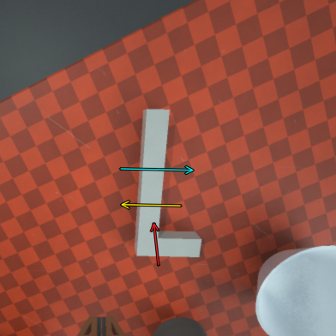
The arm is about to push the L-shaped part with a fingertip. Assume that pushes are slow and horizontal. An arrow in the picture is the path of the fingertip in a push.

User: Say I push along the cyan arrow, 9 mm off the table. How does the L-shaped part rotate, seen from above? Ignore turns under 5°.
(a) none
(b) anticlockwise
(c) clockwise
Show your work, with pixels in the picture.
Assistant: The push goes from [120, 168] to [192, 170].
In the picture, it goes mostly right.
The center of mass is at [156, 200].
The push's line passes above the center of mass.
Pushing right, above the center of mass, turns it clockwise.
Answer: c
